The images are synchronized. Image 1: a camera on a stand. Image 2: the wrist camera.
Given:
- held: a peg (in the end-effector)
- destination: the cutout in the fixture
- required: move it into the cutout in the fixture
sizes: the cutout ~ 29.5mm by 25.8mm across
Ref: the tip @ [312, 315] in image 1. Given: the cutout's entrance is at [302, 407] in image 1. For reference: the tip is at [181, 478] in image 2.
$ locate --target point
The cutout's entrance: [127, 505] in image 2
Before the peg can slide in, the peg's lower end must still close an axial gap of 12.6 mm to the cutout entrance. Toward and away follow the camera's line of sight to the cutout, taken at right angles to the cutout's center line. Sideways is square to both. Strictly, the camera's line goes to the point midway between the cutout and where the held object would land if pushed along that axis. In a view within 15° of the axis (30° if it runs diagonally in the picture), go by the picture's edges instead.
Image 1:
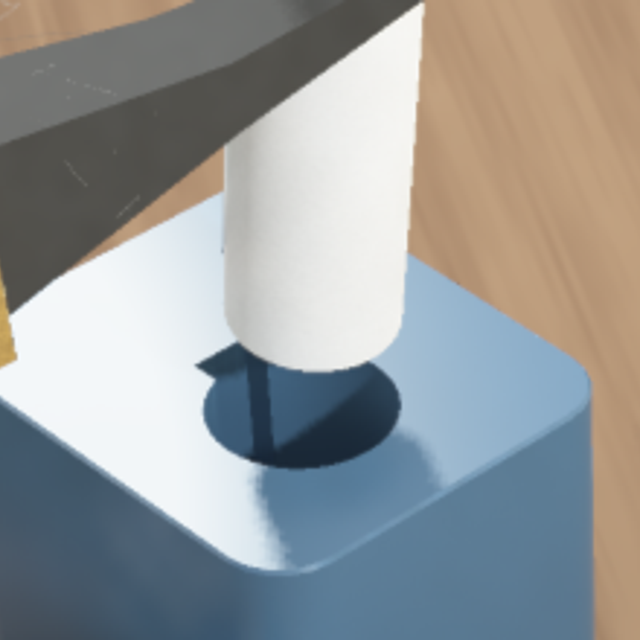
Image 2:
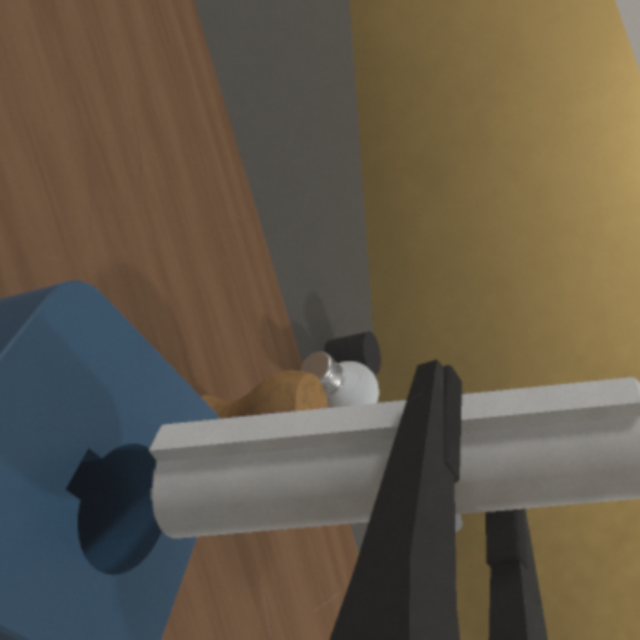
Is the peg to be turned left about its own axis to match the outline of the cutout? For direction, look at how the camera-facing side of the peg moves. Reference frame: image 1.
No
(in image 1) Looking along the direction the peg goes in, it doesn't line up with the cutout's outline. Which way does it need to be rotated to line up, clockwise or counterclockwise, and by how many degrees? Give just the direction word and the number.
counterclockwise 2.9
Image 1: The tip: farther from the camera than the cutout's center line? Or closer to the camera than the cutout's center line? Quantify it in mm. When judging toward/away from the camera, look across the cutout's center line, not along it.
2.9 mm farther
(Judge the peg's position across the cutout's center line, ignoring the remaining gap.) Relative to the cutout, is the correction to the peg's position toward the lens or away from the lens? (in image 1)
Toward the lens
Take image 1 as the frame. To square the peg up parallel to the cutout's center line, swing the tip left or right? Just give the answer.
Right
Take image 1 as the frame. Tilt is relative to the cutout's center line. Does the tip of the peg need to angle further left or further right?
Further right
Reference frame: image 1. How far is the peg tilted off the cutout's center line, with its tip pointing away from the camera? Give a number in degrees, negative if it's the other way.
6.3
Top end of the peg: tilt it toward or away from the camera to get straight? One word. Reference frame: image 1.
away
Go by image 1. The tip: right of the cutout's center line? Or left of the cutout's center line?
Right
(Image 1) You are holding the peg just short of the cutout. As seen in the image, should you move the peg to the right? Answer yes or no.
No
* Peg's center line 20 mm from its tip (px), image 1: [318, 198]
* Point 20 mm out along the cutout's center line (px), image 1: [293, 283]
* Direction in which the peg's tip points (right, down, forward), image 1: [-0.15, 0.64, 0.76]
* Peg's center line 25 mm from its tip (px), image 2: [290, 468]
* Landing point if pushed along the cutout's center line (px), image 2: [132, 487]
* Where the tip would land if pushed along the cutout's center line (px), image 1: [317, 392]
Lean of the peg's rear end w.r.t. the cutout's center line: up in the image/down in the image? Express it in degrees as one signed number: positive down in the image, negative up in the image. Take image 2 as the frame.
4.5
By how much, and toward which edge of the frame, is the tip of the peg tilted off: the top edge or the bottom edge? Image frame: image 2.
4.5° toward the top edge
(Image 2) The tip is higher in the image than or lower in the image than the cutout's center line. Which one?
Higher
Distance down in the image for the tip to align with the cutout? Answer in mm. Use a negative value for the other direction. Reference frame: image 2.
3.5
